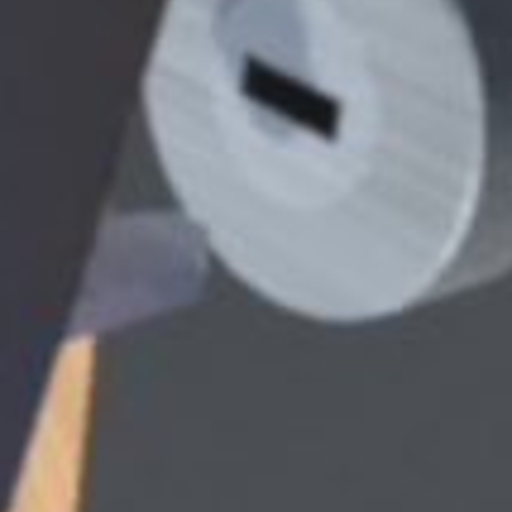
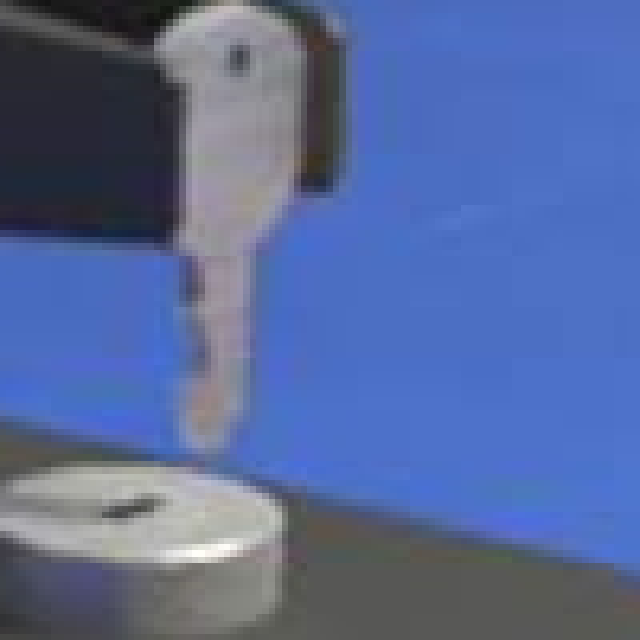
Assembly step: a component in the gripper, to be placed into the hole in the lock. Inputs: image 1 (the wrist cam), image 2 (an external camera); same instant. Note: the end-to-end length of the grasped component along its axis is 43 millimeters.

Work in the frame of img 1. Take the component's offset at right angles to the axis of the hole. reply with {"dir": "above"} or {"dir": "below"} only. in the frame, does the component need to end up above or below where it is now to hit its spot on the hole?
{"dir": "above"}
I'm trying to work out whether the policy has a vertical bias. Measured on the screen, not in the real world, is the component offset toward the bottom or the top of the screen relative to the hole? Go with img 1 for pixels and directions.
Bottom
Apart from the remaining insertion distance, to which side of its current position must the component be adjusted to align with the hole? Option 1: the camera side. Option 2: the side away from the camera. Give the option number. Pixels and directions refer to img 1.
1
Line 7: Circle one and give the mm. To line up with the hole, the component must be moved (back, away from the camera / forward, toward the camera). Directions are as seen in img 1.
Forward, toward the camera, 2.9 mm
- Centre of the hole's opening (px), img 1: x=290, y=97
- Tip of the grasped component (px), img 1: x=194, y=238
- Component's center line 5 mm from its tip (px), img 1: x=129, y=259
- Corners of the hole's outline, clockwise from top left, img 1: x=245, y=51, x=344, y=101, x=336, y=146, x=239, y=94
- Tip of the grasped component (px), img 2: x=203, y=446
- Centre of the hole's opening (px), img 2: x=131, y=509
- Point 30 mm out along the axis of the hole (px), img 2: x=138, y=211
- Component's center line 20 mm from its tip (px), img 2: x=213, y=246
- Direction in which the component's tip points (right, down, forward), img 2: [-0.08, 0.95, 0.31]
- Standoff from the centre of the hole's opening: 7.5 mm
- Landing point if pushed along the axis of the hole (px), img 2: x=201, y=520
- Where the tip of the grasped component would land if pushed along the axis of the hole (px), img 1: x=291, y=209
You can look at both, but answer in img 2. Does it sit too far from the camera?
No.
